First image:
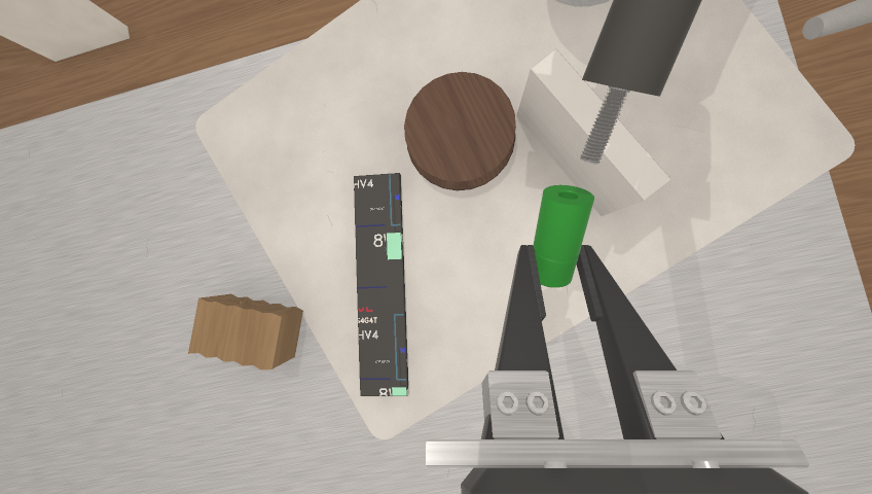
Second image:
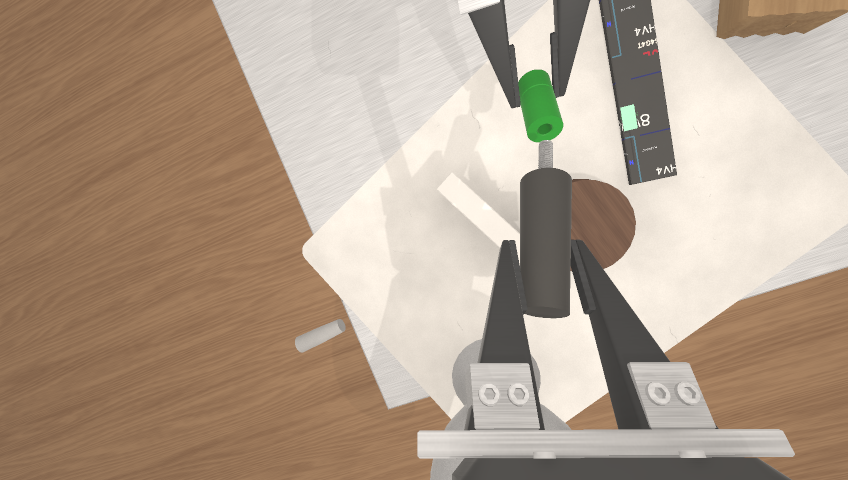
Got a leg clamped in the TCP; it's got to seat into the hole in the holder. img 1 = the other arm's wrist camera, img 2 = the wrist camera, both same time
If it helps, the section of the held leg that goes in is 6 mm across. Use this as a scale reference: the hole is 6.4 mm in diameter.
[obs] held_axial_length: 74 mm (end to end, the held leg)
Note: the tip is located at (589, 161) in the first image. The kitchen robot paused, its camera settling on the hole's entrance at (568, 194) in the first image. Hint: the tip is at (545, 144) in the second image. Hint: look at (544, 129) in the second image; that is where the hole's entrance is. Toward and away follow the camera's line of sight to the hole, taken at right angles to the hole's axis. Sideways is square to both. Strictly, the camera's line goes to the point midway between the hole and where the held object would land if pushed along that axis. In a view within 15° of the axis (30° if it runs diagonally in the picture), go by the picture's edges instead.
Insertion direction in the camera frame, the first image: [0.00, 0.84, 0.54]

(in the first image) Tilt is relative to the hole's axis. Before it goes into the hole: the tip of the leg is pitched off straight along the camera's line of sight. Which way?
Toward the lens

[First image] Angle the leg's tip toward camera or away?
away

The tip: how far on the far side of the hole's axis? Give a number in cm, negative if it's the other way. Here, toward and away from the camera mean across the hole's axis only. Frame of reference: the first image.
-0.34

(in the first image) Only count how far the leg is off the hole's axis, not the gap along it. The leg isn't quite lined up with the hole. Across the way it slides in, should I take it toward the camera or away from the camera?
away
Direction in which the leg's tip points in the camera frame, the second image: [0.15, -0.90, 0.40]
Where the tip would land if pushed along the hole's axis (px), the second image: (540, 123)

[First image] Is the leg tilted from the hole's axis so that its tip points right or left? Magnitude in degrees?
Left, 8.4°
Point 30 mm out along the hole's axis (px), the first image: (590, 96)
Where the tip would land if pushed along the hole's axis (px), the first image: (579, 200)
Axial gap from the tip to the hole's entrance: 1.29 cm
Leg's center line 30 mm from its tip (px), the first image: (636, 46)
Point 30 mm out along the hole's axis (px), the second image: (557, 180)
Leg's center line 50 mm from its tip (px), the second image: (544, 248)
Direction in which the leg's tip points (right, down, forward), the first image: [-0.18, 0.85, 0.50]

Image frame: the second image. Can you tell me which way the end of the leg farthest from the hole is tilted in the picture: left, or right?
Left

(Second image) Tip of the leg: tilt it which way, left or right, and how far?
10.4° to the left
